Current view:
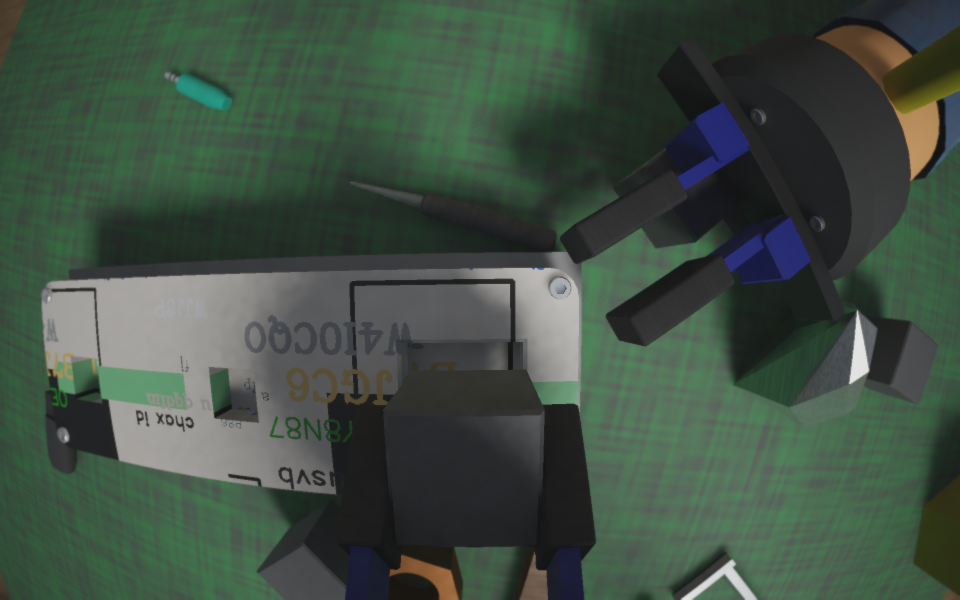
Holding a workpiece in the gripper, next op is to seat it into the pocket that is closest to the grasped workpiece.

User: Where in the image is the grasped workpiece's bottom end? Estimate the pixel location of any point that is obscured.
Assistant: (470,423)

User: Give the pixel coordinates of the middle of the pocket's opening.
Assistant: (462,403)

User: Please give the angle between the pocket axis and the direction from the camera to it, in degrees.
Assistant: 16 deg

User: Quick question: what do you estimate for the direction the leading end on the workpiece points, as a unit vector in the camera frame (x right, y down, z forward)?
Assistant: [0.02, -0.04, 1.00]

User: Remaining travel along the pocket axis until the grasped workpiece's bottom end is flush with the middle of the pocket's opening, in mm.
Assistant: 7.7 mm

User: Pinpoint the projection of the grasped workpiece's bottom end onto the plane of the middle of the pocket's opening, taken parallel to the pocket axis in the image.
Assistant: (470,414)

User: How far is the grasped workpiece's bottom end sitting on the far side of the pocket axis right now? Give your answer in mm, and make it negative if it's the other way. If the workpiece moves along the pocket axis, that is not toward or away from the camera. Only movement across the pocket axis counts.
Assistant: 3.2

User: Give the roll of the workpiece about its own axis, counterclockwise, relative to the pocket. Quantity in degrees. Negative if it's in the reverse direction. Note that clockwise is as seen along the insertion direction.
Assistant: 0

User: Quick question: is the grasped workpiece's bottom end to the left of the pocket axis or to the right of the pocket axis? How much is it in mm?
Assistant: Right, 2.7 mm

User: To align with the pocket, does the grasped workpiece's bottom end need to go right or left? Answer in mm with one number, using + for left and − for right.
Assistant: 2.7

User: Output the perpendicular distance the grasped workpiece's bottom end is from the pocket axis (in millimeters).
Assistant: 4.2 mm
